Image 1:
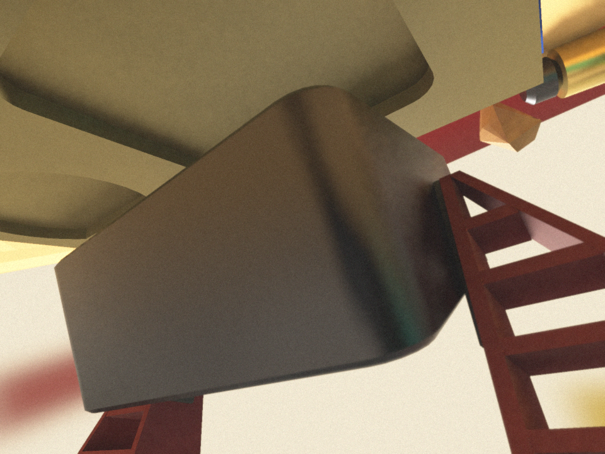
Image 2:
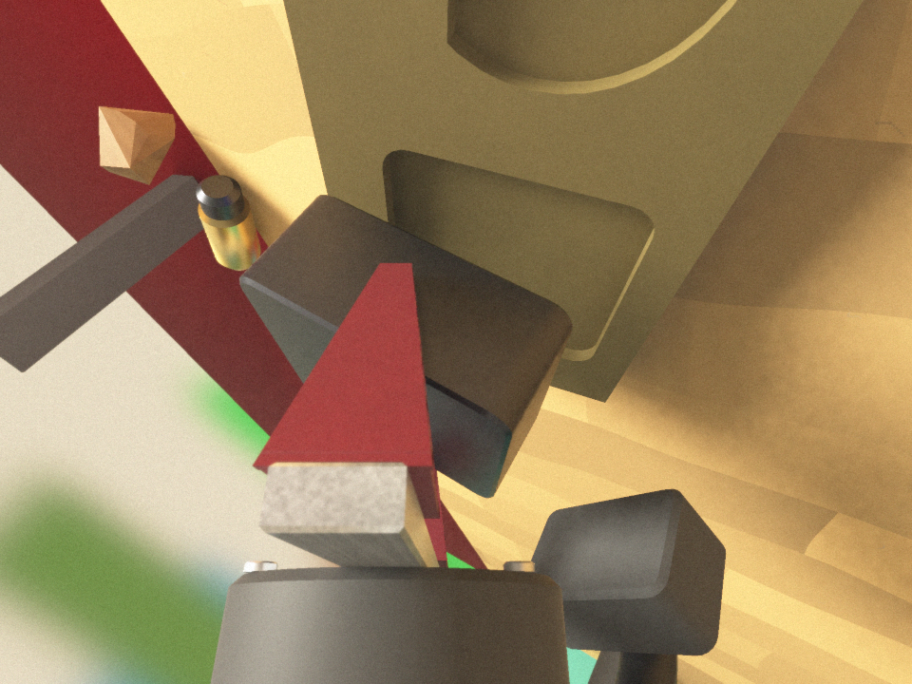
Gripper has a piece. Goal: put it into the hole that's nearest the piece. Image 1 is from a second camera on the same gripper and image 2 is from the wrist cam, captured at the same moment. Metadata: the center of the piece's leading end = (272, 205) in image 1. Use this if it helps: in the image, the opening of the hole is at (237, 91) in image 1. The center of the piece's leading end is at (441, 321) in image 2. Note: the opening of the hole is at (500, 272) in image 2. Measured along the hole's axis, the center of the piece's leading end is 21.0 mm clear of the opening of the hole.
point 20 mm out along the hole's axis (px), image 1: (247, 185)
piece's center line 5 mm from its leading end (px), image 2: (429, 337)
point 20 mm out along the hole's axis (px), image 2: (477, 333)
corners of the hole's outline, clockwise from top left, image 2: (379, 143), (664, 214), (588, 366), (397, 309)
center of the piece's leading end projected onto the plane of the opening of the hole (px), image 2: (468, 258)
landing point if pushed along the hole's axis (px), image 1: (262, 115)

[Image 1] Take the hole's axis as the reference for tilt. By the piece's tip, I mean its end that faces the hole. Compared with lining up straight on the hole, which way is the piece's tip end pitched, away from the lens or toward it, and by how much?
Toward the lens, 6°

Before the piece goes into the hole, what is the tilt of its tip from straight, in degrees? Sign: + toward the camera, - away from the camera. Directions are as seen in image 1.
+6°

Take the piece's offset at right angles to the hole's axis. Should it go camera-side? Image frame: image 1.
Yes.

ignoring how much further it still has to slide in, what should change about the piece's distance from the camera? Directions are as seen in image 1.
make it closer

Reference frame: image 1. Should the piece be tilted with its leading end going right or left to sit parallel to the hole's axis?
right

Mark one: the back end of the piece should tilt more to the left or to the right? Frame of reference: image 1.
left

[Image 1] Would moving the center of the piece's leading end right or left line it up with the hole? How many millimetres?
4.3 mm left

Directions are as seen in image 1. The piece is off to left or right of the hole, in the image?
Right

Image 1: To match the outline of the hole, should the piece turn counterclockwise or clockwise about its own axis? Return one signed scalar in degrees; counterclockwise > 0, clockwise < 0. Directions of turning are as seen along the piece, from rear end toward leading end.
0

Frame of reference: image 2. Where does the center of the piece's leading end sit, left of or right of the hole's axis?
left

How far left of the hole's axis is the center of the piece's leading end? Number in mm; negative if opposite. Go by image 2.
9.2
